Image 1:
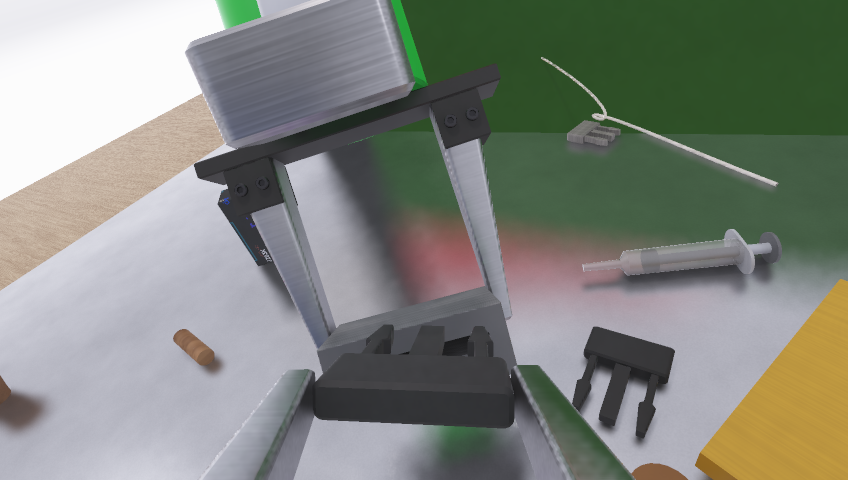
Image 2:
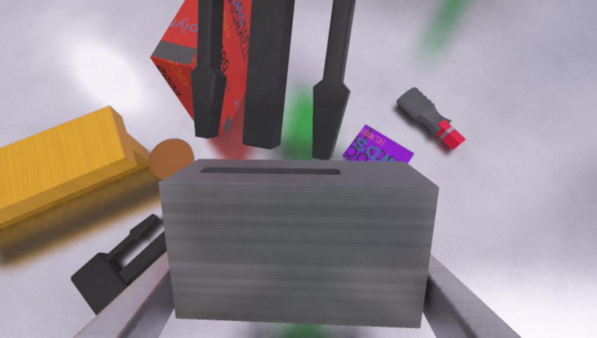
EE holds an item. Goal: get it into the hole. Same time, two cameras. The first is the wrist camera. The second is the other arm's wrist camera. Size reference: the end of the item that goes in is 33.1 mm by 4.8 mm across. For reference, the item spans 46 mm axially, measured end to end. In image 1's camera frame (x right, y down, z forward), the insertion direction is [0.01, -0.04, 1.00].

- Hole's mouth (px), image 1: (437, 352)
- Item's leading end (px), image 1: (433, 333)
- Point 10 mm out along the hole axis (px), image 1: (438, 363)
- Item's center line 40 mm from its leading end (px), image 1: (414, 391)
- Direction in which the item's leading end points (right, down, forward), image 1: [0.12, -0.07, 0.99]
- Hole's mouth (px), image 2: (270, 170)
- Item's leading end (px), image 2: (261, 146)
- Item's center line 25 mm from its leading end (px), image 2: (272, 15)
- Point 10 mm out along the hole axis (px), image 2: (269, 129)
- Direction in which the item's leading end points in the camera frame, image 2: [-0.12, 0.96, 0.26]
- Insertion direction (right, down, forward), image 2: [0.00, 0.97, 0.26]
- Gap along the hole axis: 7.5 mm
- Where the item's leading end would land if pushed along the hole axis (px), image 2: (262, 180)
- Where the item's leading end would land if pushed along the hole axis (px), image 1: (432, 327)
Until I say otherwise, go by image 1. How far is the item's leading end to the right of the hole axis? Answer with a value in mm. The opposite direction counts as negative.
-0.8
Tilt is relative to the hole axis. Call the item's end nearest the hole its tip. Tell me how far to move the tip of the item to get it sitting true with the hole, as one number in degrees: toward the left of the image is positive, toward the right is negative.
6°
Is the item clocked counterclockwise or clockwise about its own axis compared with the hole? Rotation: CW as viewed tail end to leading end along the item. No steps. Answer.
Clockwise
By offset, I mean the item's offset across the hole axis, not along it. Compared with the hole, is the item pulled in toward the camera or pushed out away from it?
Pulled in
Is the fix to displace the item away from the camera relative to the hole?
Yes
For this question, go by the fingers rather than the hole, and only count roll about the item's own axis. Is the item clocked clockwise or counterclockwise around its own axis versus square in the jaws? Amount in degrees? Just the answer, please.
0°
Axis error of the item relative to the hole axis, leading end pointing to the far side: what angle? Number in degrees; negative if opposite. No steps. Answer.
-1
